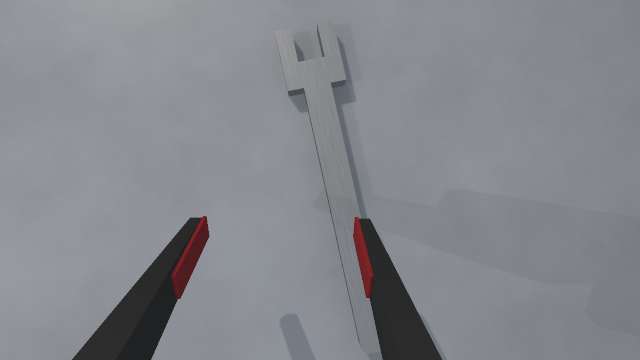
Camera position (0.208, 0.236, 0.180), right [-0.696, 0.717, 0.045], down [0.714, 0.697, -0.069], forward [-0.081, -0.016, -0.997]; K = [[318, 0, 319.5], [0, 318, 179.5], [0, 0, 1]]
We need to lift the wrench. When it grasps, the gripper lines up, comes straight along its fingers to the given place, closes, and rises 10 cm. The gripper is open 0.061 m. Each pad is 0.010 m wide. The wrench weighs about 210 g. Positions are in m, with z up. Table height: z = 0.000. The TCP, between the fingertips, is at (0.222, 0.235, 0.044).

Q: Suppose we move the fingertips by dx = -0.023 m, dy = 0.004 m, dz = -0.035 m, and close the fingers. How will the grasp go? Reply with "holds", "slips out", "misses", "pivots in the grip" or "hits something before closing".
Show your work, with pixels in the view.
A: Open fingertips: (266, 195) and (379, 196)
Their height above the table: 0.009 m
Way in: clear.
The fingers overlap it by 0.002 m from their tips.
Width at the pads: 0.015 m
Once gripped, the pads press on it about 10° from head-on.
Weight: about 210 g
Center of mass: (335, 169)
The pads can hold that.
Answer: holds

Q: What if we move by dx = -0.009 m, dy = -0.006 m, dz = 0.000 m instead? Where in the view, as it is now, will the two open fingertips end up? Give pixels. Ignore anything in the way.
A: (213, 199) and (358, 201)

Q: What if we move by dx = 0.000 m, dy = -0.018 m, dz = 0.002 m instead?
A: (175, 195) and (323, 197)

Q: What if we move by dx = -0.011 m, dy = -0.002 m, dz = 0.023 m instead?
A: (206, 202) and (381, 203)
